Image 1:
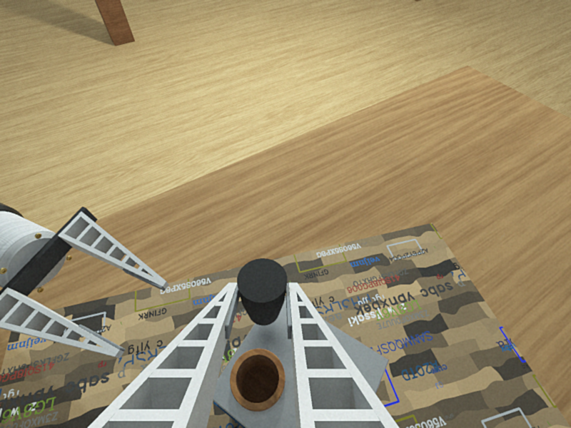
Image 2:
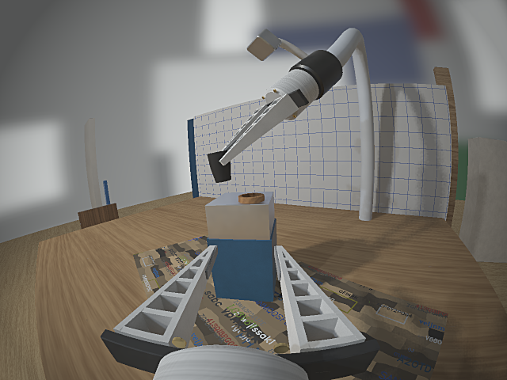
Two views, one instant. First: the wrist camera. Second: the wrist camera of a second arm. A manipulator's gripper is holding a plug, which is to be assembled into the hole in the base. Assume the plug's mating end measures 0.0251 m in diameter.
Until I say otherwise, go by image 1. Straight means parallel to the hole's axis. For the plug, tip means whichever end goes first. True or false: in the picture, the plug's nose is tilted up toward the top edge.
False
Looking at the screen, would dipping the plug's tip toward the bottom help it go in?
No
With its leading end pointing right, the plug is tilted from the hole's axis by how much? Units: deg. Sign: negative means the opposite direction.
-1
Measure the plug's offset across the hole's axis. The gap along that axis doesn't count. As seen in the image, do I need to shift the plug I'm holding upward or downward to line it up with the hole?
downward
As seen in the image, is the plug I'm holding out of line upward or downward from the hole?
upward
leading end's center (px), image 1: (263, 310)
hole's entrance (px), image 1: (257, 377)
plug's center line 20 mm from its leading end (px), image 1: (262, 294)
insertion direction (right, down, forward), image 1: [0.00, 0.60, 0.80]
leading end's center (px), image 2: (223, 180)
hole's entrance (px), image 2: (251, 195)
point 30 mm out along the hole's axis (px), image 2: (249, 171)
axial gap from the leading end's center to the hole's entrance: 21 mm
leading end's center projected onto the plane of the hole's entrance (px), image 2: (224, 198)
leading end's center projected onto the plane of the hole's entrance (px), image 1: (265, 321)
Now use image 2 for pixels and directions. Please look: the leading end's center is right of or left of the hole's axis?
left
